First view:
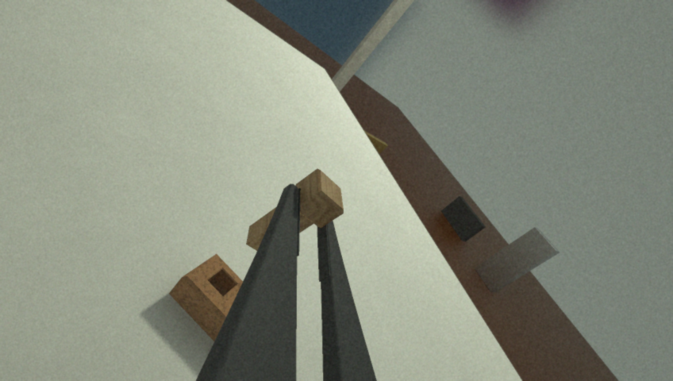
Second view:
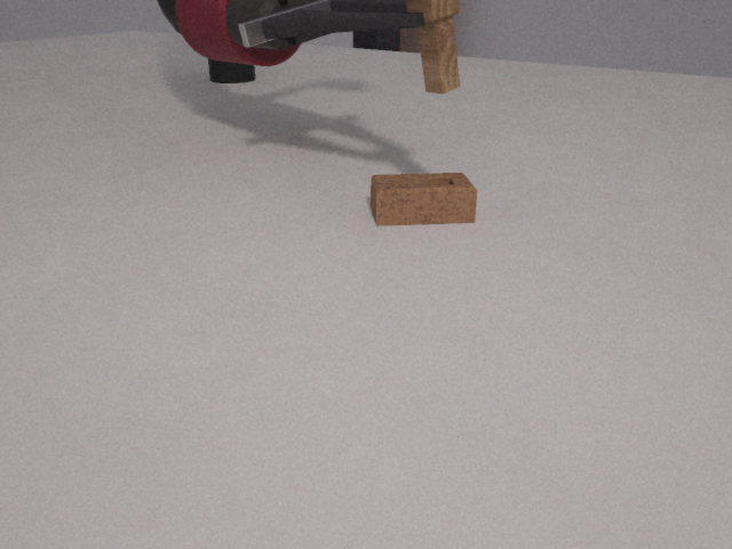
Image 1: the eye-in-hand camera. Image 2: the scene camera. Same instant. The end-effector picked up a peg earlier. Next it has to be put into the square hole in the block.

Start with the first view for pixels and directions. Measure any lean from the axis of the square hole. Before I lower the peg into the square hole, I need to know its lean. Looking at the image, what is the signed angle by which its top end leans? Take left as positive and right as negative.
-11.0°
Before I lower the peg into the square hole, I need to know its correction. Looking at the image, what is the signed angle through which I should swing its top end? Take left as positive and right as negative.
11.0°
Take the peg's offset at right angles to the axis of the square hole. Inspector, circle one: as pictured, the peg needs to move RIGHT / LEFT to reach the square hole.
Right
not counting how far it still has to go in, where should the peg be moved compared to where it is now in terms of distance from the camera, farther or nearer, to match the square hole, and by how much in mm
farther, 6.2 mm
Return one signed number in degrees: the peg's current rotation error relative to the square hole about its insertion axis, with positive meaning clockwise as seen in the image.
-32.5
